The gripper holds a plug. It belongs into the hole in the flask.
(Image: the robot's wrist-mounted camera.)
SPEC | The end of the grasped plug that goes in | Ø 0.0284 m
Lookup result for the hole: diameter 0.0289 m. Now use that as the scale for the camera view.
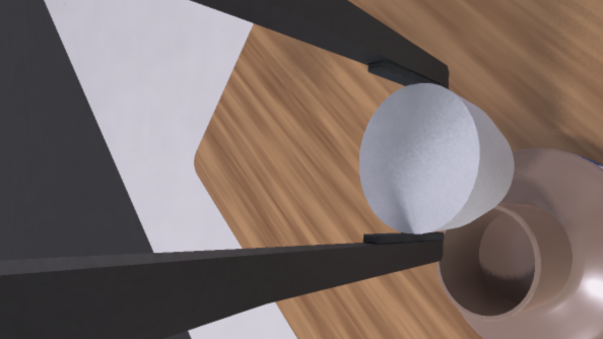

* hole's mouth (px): [483, 261]
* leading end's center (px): [472, 169]
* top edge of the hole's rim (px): [484, 207]
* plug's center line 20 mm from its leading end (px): [423, 160]
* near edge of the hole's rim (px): [535, 265]
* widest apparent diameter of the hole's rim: 109 px
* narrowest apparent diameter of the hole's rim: 95 px
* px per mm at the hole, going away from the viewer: 3.3
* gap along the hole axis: 11.5 mm
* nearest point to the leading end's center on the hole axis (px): [461, 265]
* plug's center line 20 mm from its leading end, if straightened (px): [423, 160]
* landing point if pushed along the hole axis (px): [494, 173]

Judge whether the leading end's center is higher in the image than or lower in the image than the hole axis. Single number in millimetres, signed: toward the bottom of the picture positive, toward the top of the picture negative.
-23.3

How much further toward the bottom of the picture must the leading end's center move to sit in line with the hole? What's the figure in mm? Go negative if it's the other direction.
23.3

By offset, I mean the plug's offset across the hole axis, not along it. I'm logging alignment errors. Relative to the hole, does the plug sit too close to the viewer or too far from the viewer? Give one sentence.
It sits too close to the viewer.
